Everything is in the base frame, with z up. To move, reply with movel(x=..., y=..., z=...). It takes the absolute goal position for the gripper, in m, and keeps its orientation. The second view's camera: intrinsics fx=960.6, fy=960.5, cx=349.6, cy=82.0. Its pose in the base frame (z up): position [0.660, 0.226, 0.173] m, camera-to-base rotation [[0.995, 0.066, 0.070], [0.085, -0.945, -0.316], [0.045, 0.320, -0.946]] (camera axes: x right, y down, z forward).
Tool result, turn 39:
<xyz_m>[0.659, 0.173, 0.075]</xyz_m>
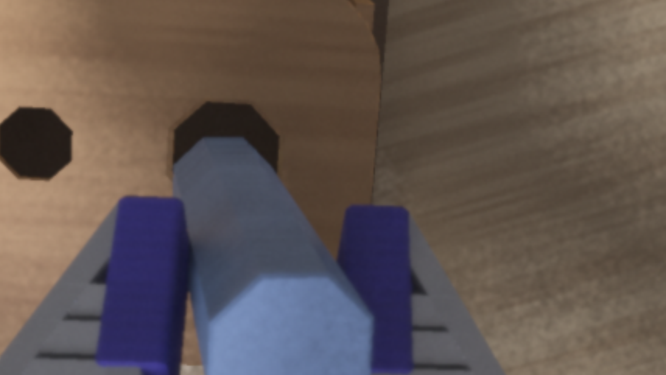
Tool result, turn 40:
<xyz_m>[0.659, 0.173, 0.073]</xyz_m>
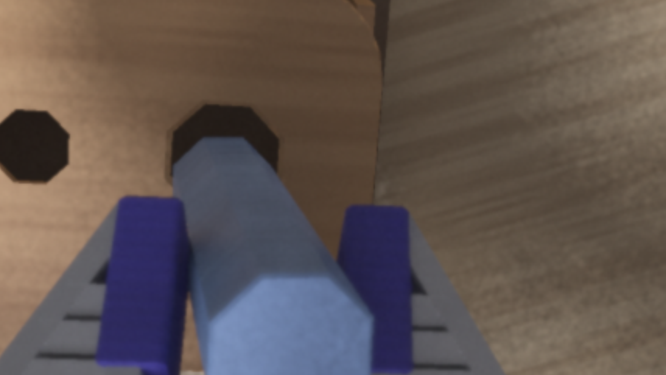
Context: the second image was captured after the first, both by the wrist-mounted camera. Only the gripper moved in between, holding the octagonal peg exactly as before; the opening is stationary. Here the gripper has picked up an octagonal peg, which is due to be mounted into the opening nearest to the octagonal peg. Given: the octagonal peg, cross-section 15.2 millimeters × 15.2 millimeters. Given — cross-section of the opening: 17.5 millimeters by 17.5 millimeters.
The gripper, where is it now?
[0.659, 0.173, 0.073]
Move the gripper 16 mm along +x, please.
movel(x=0.675, y=0.173, z=0.073)
